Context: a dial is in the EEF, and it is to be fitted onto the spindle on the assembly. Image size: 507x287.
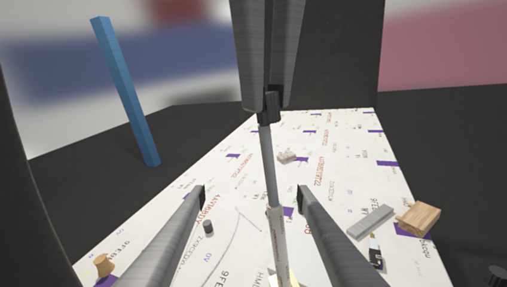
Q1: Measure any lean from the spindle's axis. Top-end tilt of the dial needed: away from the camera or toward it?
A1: The top end needs tilting 5° toward the camera.
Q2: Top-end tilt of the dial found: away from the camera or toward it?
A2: The top end is tilted 5° away from the camera.
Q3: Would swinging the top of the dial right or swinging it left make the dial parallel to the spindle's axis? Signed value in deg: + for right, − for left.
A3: 0
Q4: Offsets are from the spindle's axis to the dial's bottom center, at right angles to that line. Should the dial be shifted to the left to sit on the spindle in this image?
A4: Yes
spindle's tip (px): x=263, y=124
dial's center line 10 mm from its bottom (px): x=267, y=106
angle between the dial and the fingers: 9°
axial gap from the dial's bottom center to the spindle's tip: 2.0 mm
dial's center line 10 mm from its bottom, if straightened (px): x=267, y=106
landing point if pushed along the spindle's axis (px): x=269, y=124
